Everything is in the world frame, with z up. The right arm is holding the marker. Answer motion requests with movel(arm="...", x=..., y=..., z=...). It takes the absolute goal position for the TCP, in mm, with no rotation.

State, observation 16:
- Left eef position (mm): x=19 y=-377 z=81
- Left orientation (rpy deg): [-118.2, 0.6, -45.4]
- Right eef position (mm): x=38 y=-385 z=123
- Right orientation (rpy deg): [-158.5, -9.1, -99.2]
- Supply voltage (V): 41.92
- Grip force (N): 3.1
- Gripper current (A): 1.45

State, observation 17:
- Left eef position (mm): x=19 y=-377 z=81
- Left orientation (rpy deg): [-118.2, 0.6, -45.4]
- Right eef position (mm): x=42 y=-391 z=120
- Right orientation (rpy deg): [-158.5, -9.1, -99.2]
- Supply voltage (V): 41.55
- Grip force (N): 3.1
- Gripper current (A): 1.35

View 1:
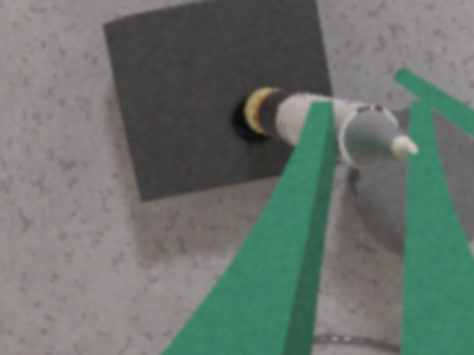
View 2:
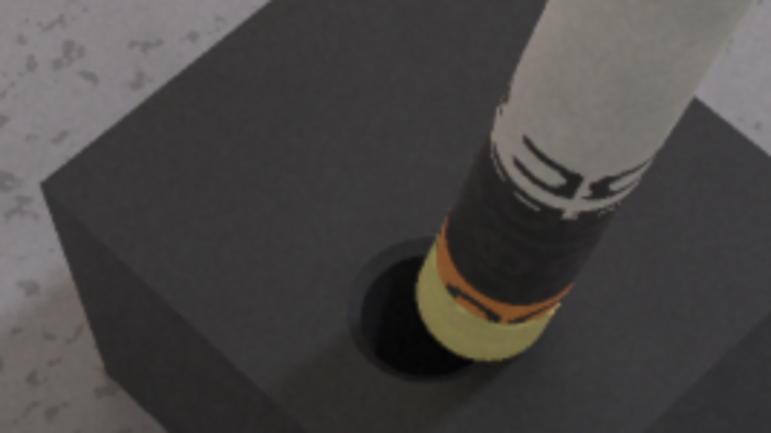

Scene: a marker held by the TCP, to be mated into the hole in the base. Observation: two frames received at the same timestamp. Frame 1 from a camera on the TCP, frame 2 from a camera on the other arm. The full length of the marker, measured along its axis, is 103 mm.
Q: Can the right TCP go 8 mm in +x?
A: movel(arm="right", x=50, y=-391, z=120)
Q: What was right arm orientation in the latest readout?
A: [-158.5, -9.1, -99.2]
